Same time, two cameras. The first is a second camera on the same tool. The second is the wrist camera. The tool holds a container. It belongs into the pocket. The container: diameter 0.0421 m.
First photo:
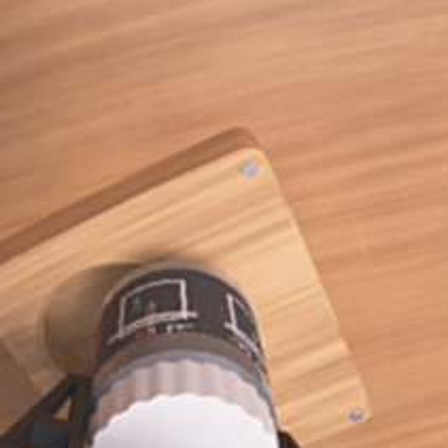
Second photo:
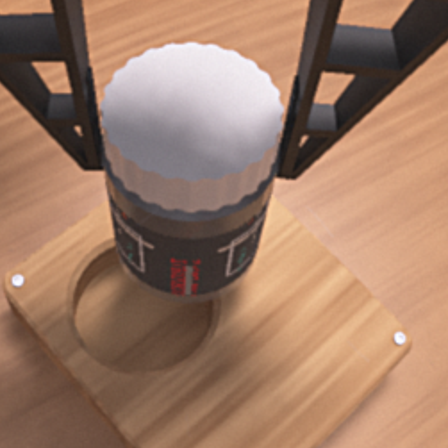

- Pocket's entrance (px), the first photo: [118, 336]
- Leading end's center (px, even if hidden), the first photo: [176, 328]
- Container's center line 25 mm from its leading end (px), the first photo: [178, 378]
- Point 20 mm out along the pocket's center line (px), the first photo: [119, 376]
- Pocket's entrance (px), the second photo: [143, 301]
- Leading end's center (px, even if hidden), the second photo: [186, 240]
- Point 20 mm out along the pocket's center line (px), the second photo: [145, 274]
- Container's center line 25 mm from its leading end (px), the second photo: [188, 195]
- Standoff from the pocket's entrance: 13.5 mm
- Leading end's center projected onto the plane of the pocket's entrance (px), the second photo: [183, 260]
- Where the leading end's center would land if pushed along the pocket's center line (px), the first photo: [172, 303]

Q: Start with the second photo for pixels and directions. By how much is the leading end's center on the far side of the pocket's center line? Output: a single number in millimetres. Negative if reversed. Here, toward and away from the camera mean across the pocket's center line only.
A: 15.5

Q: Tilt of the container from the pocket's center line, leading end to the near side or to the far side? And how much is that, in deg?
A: Near side, 1.2°

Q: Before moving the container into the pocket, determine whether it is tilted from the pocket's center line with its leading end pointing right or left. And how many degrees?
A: Right, 3.9°
